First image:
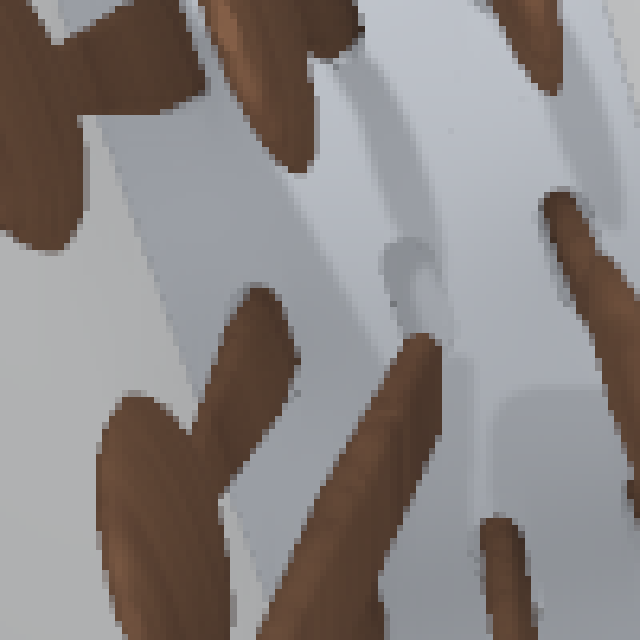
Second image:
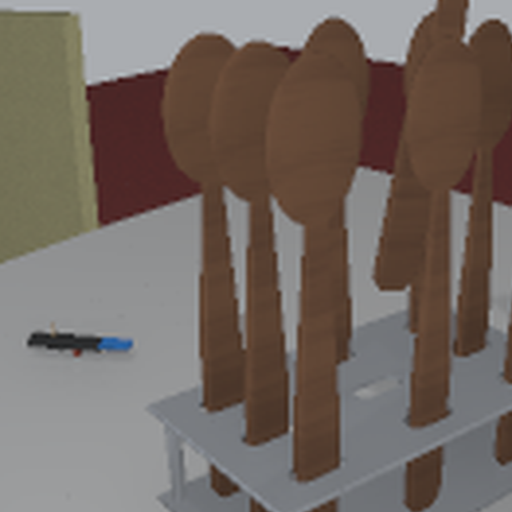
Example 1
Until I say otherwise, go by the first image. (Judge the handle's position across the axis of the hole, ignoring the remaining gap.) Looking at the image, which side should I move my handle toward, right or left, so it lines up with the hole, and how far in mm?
Left, 1.5 mm
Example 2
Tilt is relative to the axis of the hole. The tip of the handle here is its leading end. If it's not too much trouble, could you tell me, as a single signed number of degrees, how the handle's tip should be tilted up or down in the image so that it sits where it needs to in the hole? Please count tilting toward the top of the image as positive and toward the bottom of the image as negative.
-6°
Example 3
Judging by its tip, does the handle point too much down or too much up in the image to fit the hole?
up
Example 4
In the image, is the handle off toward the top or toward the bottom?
Bottom
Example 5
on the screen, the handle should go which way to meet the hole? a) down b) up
b
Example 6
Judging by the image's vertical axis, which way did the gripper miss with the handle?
Down
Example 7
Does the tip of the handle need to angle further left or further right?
Further left
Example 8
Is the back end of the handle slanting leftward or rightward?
It slants leftward.
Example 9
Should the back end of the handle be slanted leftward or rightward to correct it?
It should be slanted rightward.
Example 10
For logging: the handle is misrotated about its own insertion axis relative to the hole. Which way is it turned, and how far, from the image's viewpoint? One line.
clockwise 17 degrees
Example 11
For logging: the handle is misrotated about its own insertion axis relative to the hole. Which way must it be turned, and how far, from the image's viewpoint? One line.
counterclockwise 17 degrees
